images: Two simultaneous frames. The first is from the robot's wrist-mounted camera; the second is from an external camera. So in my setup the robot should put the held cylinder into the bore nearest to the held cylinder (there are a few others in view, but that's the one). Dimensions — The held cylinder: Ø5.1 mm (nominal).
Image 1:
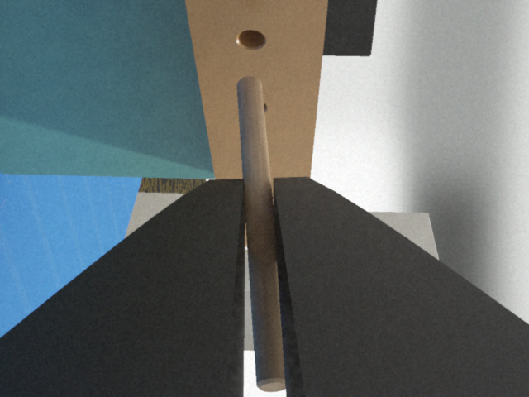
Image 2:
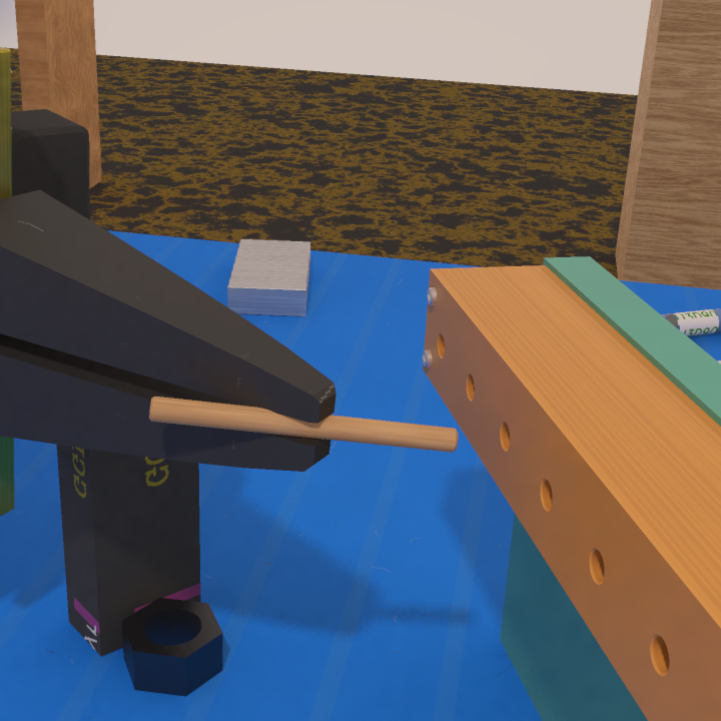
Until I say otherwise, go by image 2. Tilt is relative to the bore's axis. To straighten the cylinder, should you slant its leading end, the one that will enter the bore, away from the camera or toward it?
away

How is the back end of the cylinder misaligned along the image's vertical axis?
Tilted up
